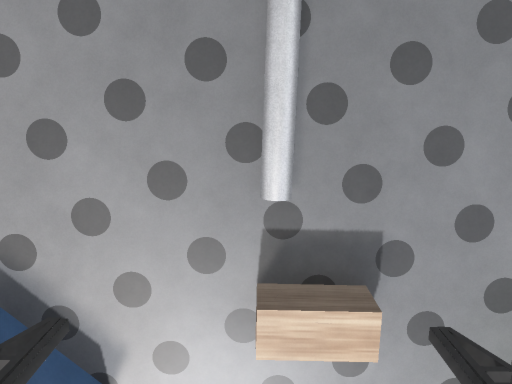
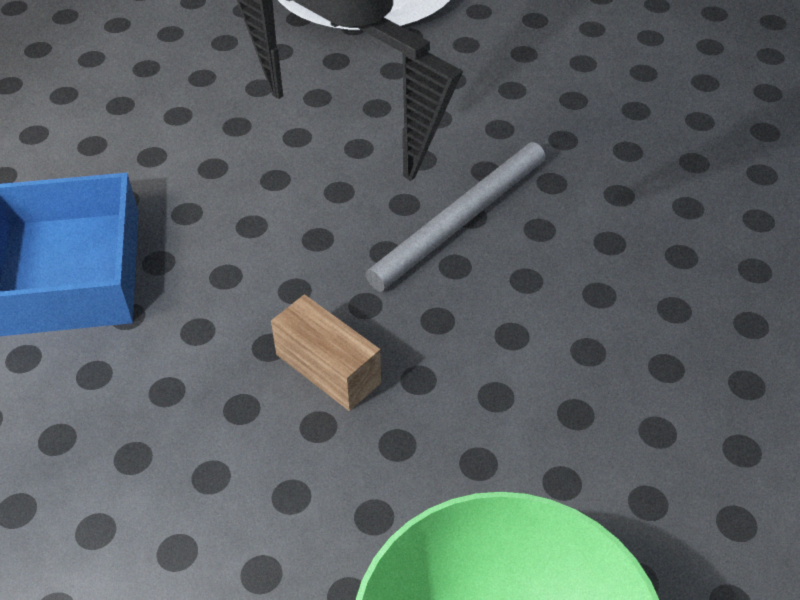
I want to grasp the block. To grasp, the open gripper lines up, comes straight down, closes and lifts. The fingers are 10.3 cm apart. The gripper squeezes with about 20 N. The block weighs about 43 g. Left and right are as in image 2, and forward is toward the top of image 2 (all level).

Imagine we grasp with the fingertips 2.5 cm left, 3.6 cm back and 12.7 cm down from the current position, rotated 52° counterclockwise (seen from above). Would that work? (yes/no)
no
